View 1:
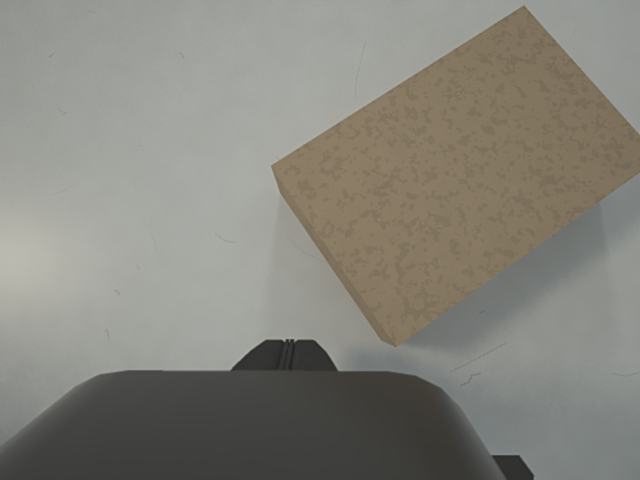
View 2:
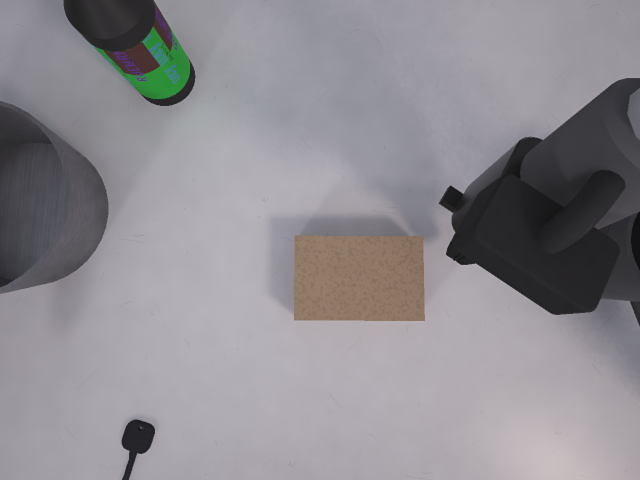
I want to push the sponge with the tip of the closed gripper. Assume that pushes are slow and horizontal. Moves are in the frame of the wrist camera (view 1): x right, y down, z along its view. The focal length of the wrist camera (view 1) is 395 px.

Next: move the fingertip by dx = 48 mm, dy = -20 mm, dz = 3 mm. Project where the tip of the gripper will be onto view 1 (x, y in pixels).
[438, 299]

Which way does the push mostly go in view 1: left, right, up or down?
right

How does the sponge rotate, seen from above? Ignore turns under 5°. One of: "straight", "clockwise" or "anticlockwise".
anticlockwise

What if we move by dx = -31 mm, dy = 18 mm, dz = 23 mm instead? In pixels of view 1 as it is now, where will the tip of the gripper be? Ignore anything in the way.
[210, 392]

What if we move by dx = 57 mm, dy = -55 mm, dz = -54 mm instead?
[582, 152]

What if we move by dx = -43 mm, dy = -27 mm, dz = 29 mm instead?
[184, 270]

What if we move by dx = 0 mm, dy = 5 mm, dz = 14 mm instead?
[293, 364]

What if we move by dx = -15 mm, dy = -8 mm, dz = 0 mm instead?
[242, 337]
